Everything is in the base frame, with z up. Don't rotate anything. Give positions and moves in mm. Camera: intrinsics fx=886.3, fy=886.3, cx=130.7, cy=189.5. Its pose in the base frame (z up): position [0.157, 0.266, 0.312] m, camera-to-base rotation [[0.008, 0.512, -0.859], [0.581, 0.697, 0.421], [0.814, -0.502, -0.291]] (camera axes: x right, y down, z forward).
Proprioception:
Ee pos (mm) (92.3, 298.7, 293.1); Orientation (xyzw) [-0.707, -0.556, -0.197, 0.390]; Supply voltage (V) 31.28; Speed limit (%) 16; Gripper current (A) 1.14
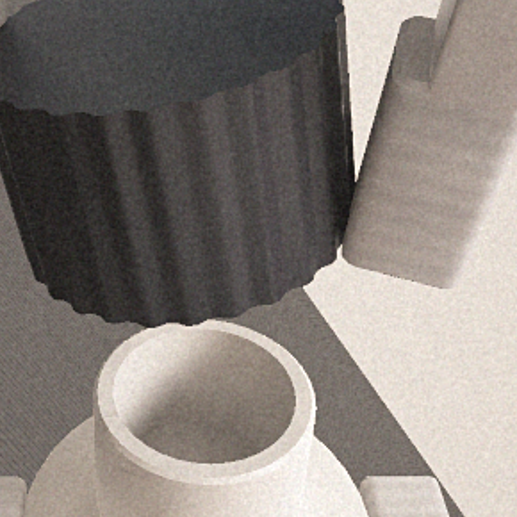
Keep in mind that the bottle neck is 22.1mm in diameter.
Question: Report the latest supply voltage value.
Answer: 31.28 V
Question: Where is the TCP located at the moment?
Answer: (92.3, 298.7, 293.1)
